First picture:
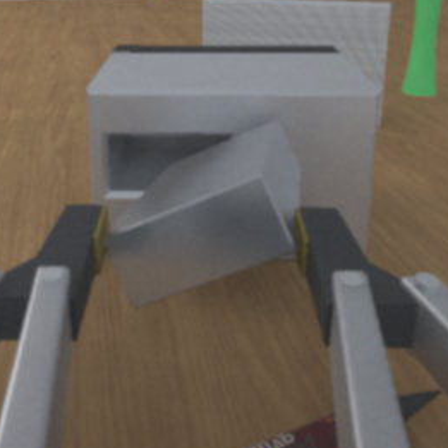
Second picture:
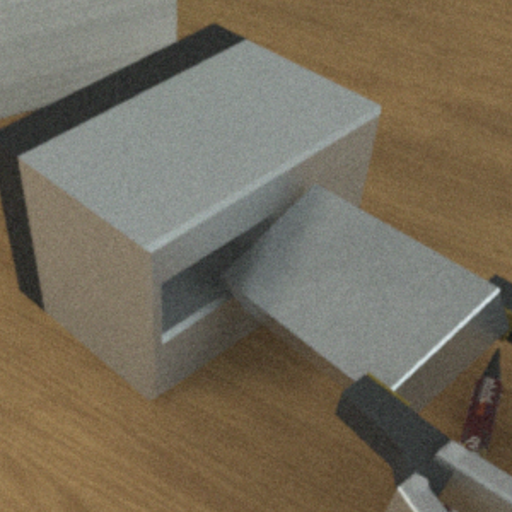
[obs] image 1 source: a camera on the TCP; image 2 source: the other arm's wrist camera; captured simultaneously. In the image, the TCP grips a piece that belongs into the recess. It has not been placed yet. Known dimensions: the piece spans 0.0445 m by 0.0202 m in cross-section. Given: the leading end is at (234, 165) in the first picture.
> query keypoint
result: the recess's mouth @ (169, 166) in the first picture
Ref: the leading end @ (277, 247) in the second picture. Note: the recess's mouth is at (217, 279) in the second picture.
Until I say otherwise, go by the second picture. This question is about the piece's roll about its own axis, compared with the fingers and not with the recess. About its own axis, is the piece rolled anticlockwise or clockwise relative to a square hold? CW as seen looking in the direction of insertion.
anticlockwise
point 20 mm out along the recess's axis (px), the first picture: (166, 188)
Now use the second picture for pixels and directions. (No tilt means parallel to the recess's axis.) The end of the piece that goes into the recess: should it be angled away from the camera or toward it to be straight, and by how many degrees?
Toward the camera, 14°
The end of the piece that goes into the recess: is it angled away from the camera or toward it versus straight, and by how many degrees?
Away from the camera, 14°
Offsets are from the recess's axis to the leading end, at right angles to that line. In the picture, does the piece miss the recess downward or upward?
It misses upward in the picture.
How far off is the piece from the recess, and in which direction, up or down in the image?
20.3 mm up
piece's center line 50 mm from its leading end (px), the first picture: (214, 205)
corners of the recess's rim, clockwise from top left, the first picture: (106, 136), (232, 137), (230, 194), (108, 193)
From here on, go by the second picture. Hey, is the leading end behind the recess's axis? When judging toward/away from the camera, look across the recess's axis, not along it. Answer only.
yes
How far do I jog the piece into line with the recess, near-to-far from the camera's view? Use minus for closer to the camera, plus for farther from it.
-15.1 mm
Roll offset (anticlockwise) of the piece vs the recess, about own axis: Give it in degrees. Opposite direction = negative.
26
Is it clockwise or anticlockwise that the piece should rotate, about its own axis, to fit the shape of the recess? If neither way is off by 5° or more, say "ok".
clockwise
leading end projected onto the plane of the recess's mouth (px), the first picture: (234, 161)
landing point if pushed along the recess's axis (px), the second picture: (268, 242)
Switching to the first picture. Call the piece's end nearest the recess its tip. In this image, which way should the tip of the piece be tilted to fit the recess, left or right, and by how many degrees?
Left, 10 degrees
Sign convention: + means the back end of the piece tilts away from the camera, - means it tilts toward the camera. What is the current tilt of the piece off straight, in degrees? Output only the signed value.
-9
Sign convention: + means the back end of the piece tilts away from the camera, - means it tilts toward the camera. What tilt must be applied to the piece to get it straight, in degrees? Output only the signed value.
+9
